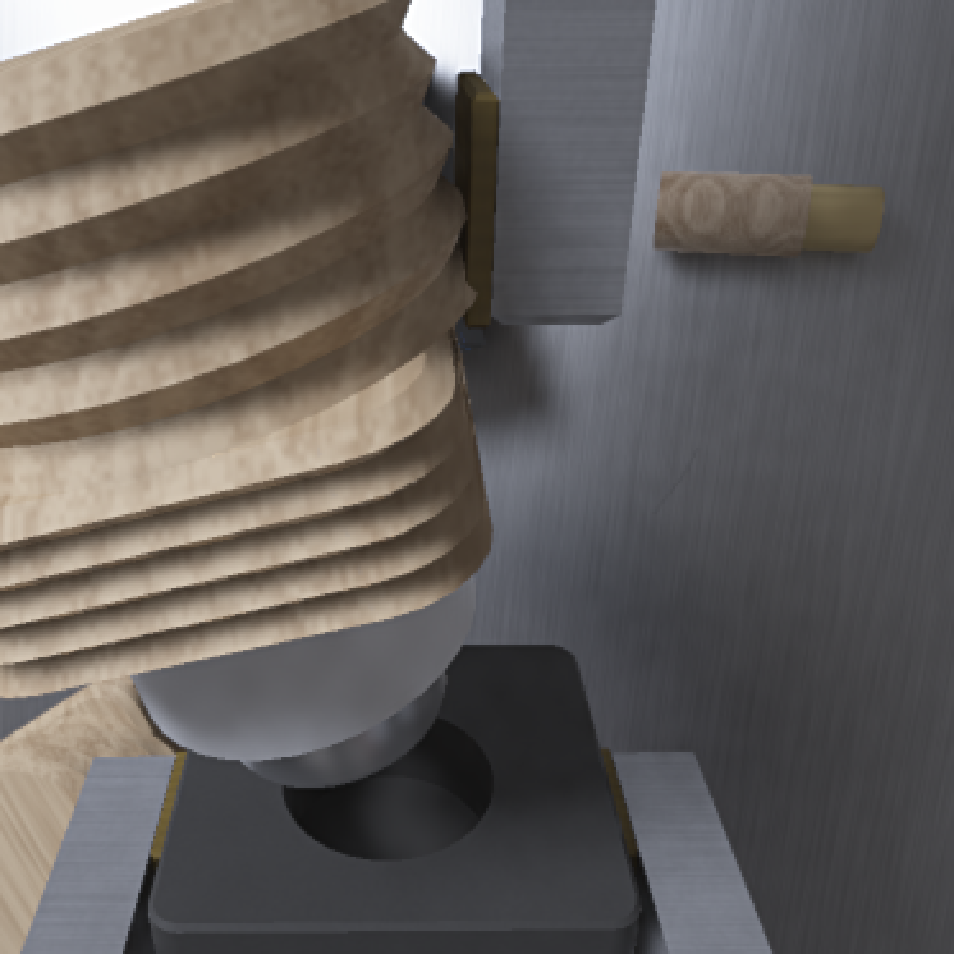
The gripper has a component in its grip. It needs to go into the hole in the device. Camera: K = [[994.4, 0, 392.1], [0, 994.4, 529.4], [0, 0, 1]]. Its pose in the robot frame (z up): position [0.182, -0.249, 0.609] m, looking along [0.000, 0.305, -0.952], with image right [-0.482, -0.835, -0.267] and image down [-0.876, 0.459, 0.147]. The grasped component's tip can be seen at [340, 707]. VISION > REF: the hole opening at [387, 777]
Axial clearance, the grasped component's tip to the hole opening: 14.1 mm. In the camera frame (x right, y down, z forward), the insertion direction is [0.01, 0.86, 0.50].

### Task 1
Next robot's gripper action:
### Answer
Tilt the component's tail end 15° right, pivoting on its leading end. Shift the component 5.5 mm right and 2.8 mm away from the camera. Then slide it straight in.
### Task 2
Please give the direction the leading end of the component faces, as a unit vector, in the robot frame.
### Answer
[-0.85, 0.32, -0.43]
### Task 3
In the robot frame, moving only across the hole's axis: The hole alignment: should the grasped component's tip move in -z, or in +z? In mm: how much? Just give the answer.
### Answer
-z, 4.2 mm
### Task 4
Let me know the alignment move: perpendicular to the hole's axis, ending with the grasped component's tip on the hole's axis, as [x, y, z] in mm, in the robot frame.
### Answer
[-1.2, -4.4, -4.2]
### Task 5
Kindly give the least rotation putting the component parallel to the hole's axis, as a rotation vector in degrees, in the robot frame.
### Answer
[7, 2, -13]
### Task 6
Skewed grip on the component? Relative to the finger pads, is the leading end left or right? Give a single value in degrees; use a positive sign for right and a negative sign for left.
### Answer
+14
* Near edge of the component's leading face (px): [340, 784]
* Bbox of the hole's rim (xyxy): [282, 708, 493, 860]
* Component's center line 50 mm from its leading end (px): [187, 309]
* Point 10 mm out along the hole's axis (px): [387, 717]
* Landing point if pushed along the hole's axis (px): [344, 795]
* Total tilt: 15°
